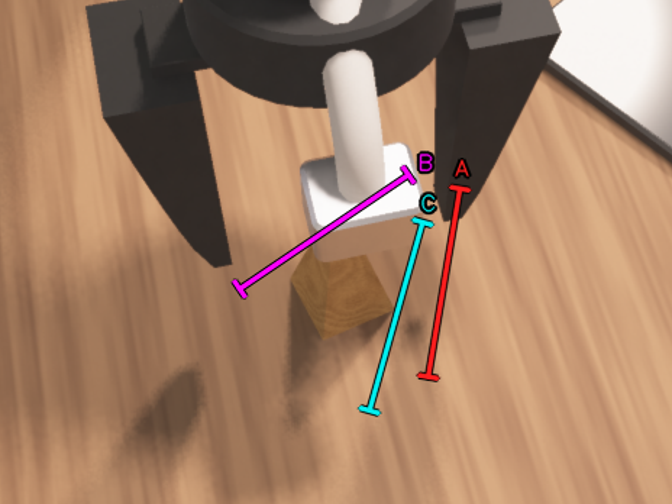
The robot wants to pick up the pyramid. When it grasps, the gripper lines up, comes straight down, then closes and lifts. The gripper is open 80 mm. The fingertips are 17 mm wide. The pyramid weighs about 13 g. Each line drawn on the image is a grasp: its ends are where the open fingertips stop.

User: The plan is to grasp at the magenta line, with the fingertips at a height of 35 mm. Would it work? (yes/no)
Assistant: yes
